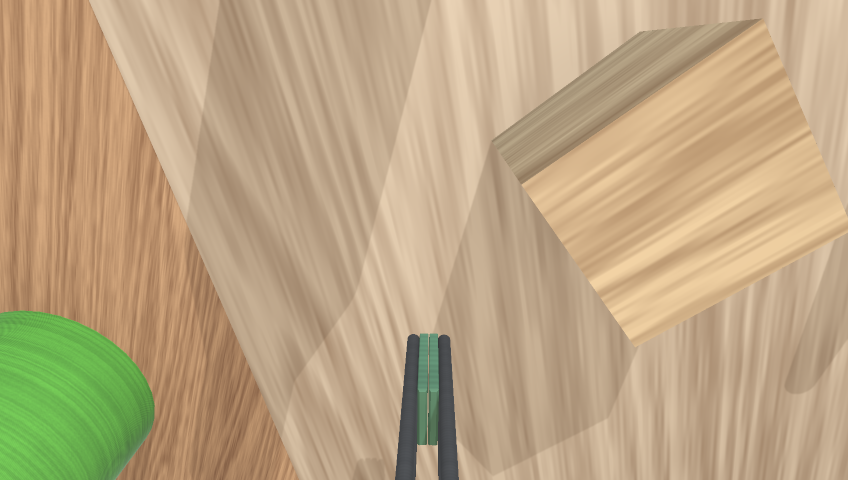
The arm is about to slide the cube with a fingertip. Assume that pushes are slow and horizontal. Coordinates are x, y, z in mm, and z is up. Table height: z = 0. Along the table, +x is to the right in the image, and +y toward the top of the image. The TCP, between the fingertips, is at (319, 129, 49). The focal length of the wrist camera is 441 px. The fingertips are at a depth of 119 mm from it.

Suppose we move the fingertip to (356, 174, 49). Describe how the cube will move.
It slides, and turns clockwise by about 20° (seen from above).

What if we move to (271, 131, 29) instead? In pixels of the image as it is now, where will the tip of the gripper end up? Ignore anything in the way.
(274, 311)

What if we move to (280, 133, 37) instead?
(293, 320)

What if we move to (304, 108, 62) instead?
(367, 456)

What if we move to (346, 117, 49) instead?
(524, 394)
